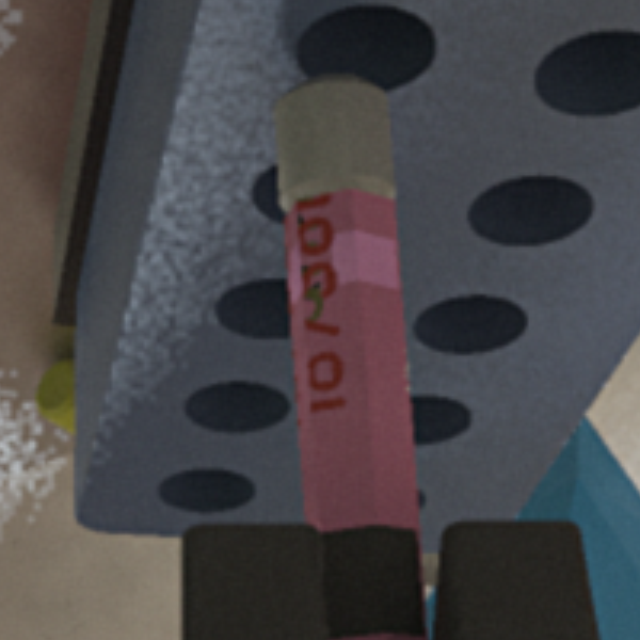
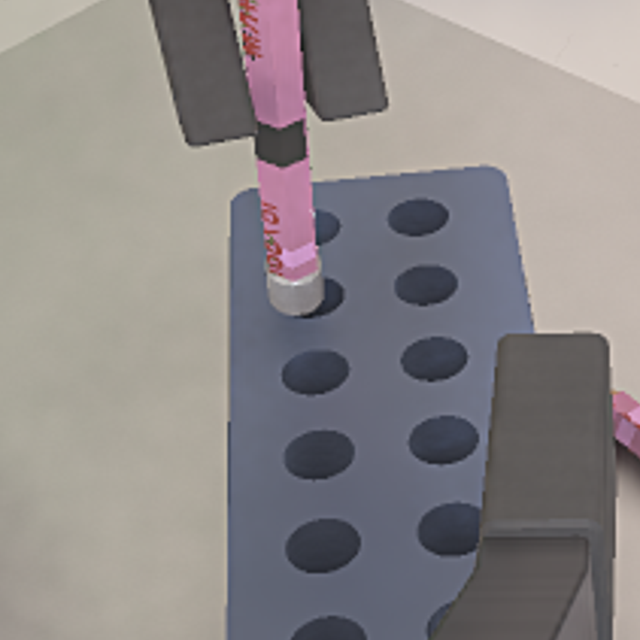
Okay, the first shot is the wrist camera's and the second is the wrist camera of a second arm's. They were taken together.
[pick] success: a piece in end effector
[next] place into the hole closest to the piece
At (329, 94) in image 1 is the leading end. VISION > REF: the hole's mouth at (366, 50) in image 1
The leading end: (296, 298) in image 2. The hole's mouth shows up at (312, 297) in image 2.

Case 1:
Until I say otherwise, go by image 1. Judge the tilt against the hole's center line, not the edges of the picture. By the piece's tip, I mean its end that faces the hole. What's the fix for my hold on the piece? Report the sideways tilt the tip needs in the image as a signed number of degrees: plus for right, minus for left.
2°
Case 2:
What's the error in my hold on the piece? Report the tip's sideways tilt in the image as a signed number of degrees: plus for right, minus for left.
-2°
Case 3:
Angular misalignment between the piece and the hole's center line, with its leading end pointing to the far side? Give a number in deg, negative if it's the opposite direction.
-12
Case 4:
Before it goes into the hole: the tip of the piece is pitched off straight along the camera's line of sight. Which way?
Toward the lens
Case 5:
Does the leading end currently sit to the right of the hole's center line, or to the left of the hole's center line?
Left
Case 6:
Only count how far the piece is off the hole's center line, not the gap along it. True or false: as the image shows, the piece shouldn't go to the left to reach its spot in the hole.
True
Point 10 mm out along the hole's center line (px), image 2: (303, 249)
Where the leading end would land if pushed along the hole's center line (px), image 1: (329, 69)
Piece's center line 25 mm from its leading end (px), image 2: (286, 193)
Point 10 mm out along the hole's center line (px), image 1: (370, 161)
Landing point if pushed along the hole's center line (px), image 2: (298, 308)
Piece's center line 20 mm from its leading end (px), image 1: (348, 344)
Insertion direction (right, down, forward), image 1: [-0.01, -0.94, 0.34]
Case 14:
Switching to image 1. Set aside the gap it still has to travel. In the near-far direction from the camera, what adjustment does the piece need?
Move it nearer the camera.
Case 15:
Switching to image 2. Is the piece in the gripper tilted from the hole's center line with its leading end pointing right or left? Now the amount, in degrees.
4° left
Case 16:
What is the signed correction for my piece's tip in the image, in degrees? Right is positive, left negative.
4°
